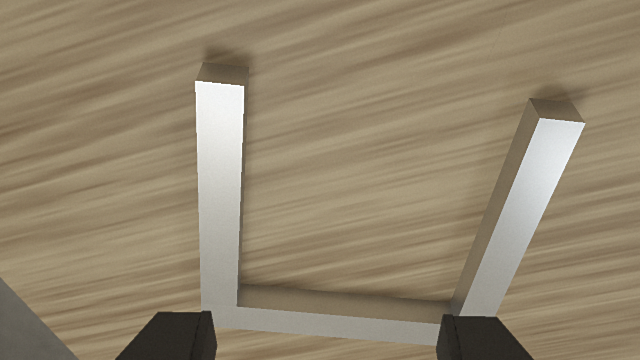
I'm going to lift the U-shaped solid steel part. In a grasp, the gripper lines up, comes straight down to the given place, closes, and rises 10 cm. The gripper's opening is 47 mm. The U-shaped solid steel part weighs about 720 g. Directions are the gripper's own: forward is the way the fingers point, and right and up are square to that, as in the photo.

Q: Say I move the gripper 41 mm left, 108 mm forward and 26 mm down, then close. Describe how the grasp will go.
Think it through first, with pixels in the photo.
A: Open fingertips: (161, 140) and (282, 142)
Their height above the table: 7 mm
Way in: clear.
The fingers overlap it by 7 mm from their tips.
Width at the pads: 17 mm
Once gripped, the pads press on it about 5° from head-on.
Weight: about 720 g
Center of mass: (357, 255), 82 mm horizontally from the middle of where it's gripped
That's more twist than the pads can resist.
Answer: It swings in the fingers, since they grip too far from its center of mass.

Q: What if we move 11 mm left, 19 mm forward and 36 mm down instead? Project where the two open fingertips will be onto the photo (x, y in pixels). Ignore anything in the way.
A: (199, 353) and (370, 356)

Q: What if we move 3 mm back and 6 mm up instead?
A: (208, 322) and (444, 325)
